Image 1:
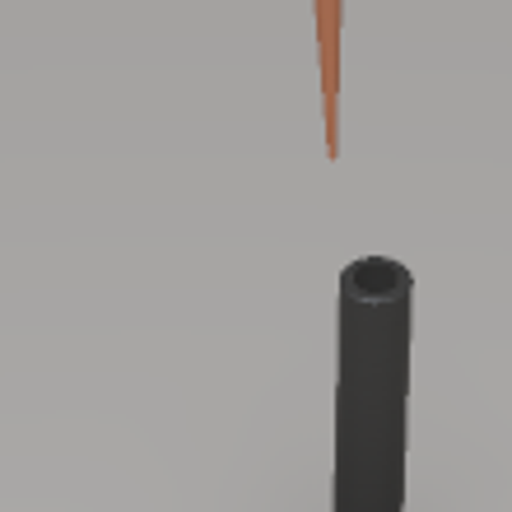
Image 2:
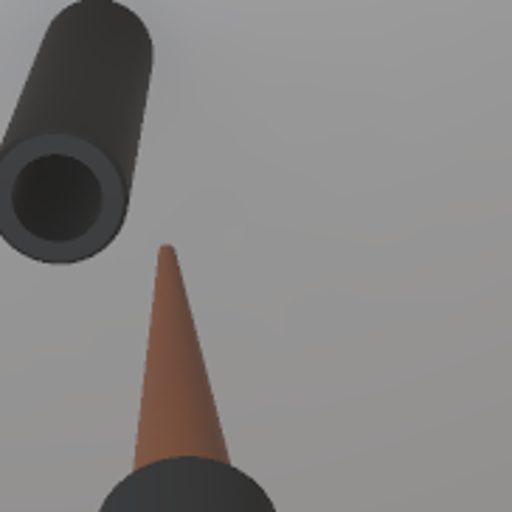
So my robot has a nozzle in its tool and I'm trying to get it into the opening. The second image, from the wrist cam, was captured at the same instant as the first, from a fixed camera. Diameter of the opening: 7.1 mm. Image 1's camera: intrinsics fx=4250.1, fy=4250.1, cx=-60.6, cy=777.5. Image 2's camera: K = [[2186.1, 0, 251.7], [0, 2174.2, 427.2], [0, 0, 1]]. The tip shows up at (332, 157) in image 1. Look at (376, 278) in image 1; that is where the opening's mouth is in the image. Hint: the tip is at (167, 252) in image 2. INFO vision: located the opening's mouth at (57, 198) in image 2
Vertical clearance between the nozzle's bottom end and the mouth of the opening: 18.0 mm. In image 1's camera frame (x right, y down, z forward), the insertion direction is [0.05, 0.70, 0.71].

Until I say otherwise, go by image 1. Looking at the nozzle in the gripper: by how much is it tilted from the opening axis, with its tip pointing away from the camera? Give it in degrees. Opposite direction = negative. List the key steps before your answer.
If it were straight, the nozzle would be seen about 53° from end-on
It's seen about 55° from end-on
Its tail end leans 55 - 53 = 2° away from the camera, so its tip points towards the camera
Answer: -2
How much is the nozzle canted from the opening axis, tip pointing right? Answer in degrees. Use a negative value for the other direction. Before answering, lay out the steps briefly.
Tip at (332, 157)
20 mm back along its center line: (329, 44)
If it were straight, that would be at (334, 47)
The difference has a component of 5.9 px left
At about 6.88 px/mm, that's 5.9 / 6.88 = 0.9 mm
Its tail end leans asin(0.9 / 20) = 3° that way, so its tip points right
Answer: 3
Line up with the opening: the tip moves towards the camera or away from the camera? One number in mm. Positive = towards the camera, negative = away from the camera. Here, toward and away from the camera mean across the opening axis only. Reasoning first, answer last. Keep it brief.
Image 1: tip at (332, 157), opening at (376, 278)
Image 2: tip at (167, 252), opening at (57, 198)
Let g be the gap along the axis, d the offset away from image 1's camera, and s the offset to the right in image 1
s ≈ -7.1 mm
In image 1 it looks 17.7 mm out along the axis: 0.78 g + 0.63 d = 17.7
In image 2 it looks 8.4 mm across the axis (right is positive): 0.91 d - 0.42 s = 8.4
Solving: g = 17.9 mm, d = 6.0 mm
Answer: 6.0
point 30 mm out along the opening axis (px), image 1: (381, 117)
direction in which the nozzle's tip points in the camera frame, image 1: [0.09, 0.72, 0.69]
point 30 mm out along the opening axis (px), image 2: (20, 327)
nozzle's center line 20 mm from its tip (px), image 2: (173, 348)
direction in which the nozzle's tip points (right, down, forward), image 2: [-0.06, -0.37, 0.93]
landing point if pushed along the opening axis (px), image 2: (174, 181)
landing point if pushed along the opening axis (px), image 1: (329, 252)
